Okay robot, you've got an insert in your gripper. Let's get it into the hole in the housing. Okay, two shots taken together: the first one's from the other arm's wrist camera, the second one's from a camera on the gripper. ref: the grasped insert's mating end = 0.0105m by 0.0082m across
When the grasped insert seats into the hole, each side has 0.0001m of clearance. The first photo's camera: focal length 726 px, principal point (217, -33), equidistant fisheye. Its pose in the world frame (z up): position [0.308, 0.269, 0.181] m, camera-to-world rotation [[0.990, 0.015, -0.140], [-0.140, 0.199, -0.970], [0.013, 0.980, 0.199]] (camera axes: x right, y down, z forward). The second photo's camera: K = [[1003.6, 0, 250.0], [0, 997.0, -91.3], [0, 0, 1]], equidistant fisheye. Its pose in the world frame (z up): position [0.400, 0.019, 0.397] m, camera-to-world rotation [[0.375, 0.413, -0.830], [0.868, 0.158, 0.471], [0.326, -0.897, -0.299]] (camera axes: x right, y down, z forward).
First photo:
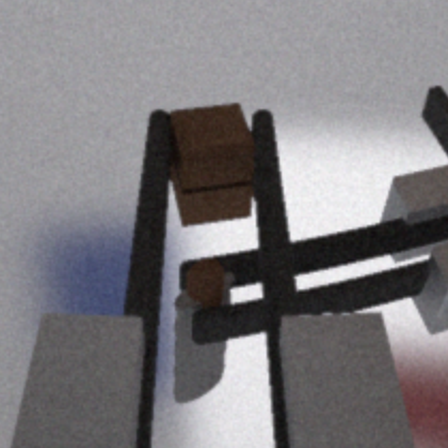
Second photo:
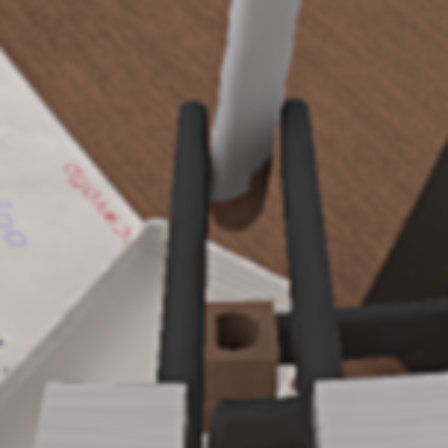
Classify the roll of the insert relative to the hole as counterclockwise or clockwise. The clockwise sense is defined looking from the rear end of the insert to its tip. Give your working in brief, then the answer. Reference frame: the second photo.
Across its tip, its midline runs from (219, 215) to (245, 226)
Matched to the hole, that would run from (217, 219) to (246, 222)
So it's rolled about 29° clockwise
So: clockwise

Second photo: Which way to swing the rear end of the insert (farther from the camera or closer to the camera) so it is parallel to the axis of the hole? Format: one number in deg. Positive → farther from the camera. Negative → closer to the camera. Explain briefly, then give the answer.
If it were straight, the insert would be seen about 52° from end-on
It's seen about 55° from end-on
Its rear end leans 55 - 52 = 3° farther from the camera, so its tip points closer to the camera
So: -3

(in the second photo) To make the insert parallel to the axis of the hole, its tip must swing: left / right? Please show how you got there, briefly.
Tip at (232, 220)
30 mm back along its center line: (256, 72)
If it were straight, that would be at (232, 75)
The difference has a component of 24.0 px right
At about 6.2 px/mm, that's 24.0 / 6.2 = 3.9 mm
Its rear end leans asin(3.9 / 30) = 7° that way, so its tip points left
So: right
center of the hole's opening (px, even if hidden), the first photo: (209, 197)
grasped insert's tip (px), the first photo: (206, 263)
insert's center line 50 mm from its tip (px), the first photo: (200, 371)
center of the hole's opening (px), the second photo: (232, 329)
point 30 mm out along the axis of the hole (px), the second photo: (232, 209)
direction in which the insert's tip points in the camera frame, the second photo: [-0.14, 0.94, 0.30]
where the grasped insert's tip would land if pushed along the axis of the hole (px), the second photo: (232, 329)
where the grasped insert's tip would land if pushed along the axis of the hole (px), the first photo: (209, 196)

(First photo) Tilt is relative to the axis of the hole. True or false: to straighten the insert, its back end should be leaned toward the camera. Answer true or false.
false

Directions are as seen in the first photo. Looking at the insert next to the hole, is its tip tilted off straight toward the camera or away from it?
Its tip is tilted off away from the camera.
